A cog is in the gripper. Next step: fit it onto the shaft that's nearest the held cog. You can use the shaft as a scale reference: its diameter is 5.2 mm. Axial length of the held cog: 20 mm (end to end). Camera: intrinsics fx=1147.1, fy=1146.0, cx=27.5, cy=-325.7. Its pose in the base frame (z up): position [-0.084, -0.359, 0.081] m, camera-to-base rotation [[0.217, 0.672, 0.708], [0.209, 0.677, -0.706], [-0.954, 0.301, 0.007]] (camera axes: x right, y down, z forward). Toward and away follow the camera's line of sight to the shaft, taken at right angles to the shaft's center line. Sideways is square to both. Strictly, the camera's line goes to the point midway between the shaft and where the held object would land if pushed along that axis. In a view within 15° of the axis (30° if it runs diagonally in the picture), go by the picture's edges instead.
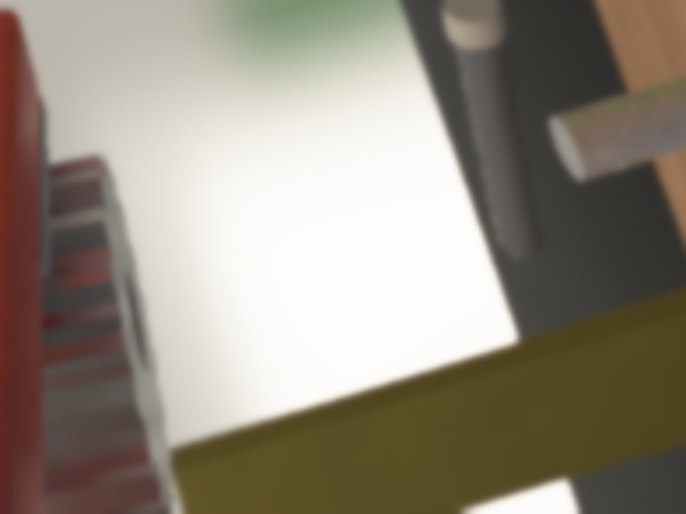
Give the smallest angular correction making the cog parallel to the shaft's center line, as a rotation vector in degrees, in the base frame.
[-5, 1, 0]

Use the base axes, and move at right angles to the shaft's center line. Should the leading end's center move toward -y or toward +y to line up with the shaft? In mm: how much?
-y, 3 mm

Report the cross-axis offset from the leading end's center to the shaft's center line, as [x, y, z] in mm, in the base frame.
[2.0, -3.3, 0.0]

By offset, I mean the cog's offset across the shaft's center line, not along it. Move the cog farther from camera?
Yes

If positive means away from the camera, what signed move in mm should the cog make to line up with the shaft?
+3 mm

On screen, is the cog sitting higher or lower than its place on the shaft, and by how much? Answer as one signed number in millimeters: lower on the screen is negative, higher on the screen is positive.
-3 mm

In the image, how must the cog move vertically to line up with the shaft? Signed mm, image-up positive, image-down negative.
+3 mm

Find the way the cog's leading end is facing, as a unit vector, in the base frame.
[0.01, 0.09, -1.00]

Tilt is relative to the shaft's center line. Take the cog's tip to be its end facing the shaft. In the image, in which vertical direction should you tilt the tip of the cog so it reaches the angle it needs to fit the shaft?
Up

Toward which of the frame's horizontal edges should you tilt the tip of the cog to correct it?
Toward the top edge

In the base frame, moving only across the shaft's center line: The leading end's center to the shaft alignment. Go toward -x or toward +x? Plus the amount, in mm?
+x, 2 mm

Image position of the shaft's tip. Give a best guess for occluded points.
[566, 148]

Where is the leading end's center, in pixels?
[136, 320]

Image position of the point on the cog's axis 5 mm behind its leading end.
[76, 332]

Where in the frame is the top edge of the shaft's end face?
[552, 116]

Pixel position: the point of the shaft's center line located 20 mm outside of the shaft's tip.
[339, 219]

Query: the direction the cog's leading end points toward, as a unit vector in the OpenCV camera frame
[0.97, -0.23, -0.06]

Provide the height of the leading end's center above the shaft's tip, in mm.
39 mm

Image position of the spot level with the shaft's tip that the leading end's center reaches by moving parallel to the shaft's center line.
[591, 178]

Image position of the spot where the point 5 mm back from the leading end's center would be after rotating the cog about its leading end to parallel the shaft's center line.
[77, 338]
